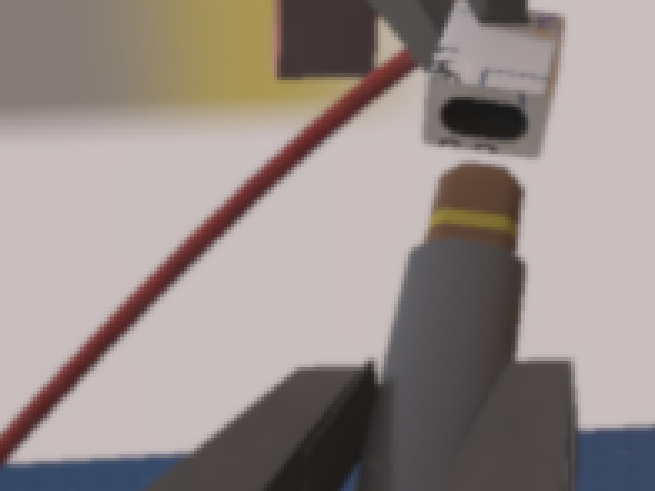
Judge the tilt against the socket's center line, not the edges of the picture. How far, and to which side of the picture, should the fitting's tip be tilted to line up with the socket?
3° to the right
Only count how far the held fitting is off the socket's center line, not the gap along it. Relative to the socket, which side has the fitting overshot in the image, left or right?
Right
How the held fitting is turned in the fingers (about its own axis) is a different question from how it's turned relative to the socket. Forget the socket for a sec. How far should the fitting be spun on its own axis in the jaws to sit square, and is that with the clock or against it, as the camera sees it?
14 degrees against the clock
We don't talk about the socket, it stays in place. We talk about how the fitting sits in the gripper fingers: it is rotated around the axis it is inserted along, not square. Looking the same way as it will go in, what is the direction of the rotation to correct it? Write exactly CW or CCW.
CCW
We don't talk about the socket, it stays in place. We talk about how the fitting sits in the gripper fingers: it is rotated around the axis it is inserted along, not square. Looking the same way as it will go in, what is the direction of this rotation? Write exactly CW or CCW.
CW
